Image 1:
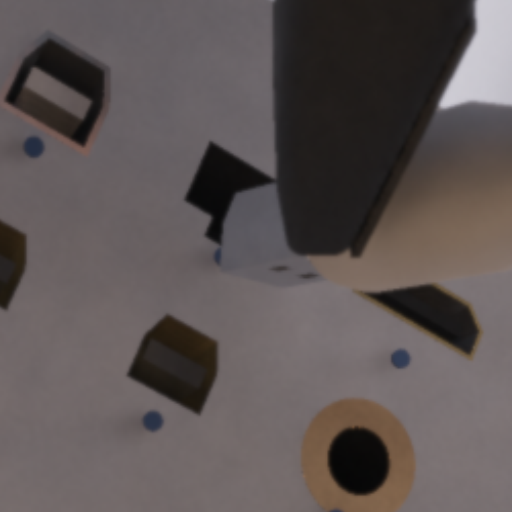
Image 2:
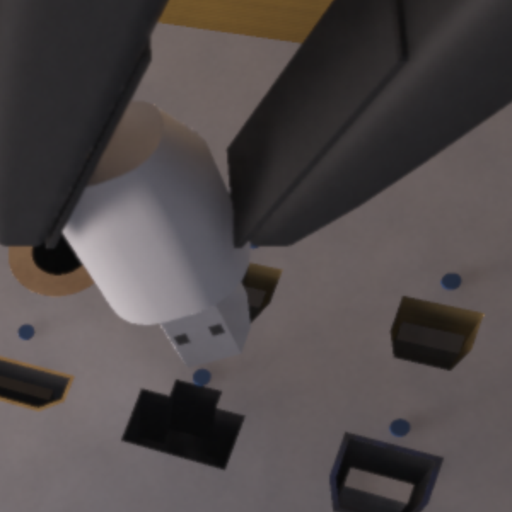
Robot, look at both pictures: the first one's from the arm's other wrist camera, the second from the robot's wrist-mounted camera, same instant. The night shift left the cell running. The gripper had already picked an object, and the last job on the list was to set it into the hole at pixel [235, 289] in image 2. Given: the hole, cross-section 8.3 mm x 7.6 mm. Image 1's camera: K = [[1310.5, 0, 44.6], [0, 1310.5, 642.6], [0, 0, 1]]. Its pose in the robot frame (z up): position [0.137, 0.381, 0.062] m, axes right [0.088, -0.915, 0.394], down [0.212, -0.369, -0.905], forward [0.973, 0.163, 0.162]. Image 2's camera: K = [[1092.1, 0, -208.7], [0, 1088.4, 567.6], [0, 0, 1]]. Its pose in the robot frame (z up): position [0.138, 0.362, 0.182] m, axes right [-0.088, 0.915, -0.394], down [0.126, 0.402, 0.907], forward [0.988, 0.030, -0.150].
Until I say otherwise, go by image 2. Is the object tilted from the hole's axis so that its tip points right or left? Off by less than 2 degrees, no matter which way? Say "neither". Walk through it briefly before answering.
Tip at (212, 333)
30 mm back along its center line: (116, 158)
If it were straight, that would be at (241, 166)
The difference has a component of 127.1 px left
At about 12.11 px/mm, that's 127.1 / 12.11 = 10.5 mm
Its tail end leans asin(10.5 / 30) = 20° that way, so its tip points right
Answer: right
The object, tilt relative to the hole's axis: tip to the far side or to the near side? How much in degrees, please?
near side, 3 degrees
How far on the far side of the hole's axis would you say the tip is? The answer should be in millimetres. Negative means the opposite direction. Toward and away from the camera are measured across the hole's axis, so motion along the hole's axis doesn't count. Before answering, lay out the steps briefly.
Image 2: tip at (212, 333), hole at (235, 289)
Image 1: tip at (253, 240), hole at (178, 361)
Let g be the gap along the axis, d the offset away from image 2's camera, and s the offset to the right in image 2
s ≈ -1.6 mm
In image 2 it looks -4.9 mm out along the axis: 0.49 g + 0.87 d + 0.01 s = -4.9
In image 1 it looks 11.7 mm out along the axis: 0.44 g - 0.7 d - 0.56 s = 11.7
Solving: g = 8.2 mm, d = -10.3 mm
Answer: -10.3
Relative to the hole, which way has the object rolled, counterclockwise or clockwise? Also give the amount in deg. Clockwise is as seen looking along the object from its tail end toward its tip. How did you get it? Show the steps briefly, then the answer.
Across its tip, its midline runs from (175, 344) to (250, 323)
Matched to the hole, that would run from (177, 331) to (248, 336)
So it's rolled about 23° counterclockwise
Answer: counterclockwise, 23 degrees
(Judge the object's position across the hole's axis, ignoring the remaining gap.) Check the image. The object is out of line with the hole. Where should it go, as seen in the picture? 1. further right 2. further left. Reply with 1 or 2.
1
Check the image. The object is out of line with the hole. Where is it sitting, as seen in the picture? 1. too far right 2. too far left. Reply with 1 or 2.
2
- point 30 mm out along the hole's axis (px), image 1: (325, 258)
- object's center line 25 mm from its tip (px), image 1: (480, 189)
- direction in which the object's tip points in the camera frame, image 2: [0.57, 0.36, 0.74]
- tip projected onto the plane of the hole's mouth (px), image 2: (206, 367)
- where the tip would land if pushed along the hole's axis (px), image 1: (217, 269)
